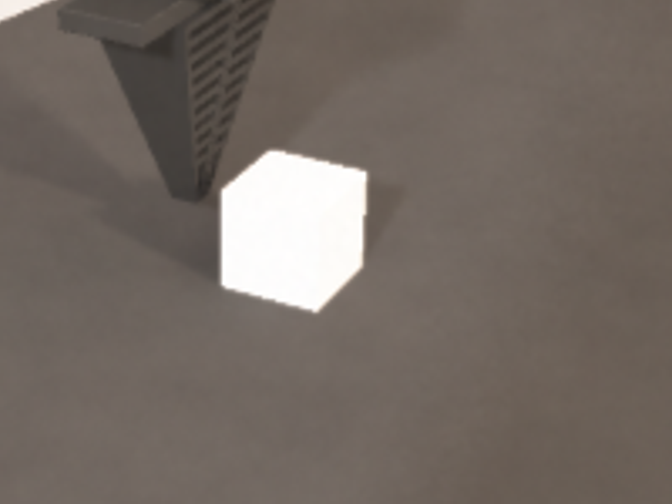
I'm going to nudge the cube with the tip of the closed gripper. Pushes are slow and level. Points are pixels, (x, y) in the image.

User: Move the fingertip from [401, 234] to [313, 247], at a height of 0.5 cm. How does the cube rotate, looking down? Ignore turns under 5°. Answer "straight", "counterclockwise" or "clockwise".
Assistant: straight
